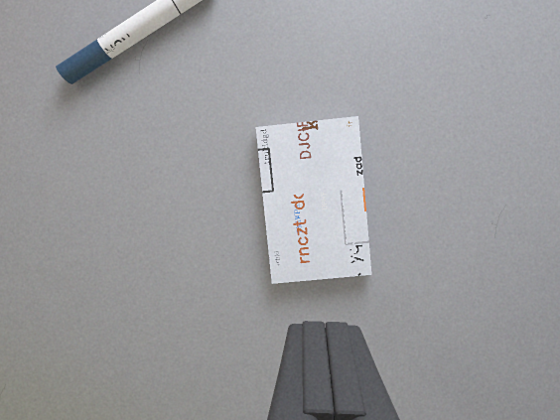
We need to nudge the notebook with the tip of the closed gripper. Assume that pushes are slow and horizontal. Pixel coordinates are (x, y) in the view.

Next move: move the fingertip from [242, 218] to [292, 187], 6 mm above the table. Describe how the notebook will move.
It slides, and turns clockwise by about 15° (seen from above).
